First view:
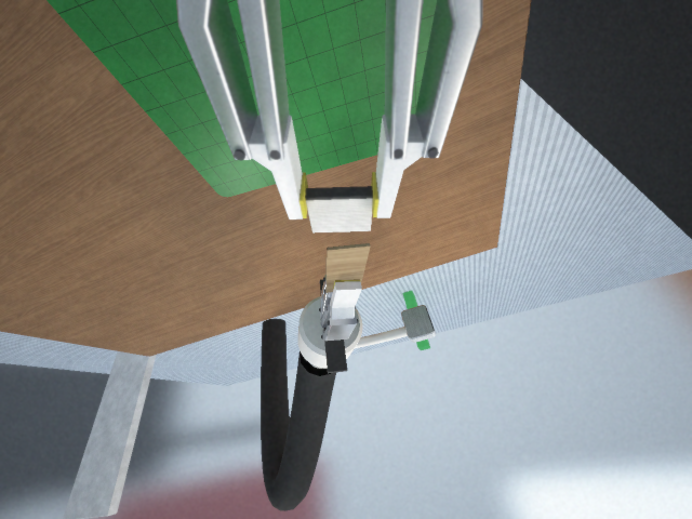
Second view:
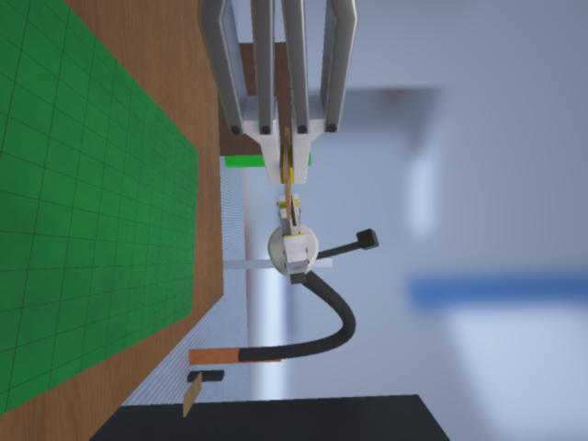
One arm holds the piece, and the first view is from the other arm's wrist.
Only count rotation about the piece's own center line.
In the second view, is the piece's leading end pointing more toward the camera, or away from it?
away
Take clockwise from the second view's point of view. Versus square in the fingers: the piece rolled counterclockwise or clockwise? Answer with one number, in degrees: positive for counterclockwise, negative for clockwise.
-3
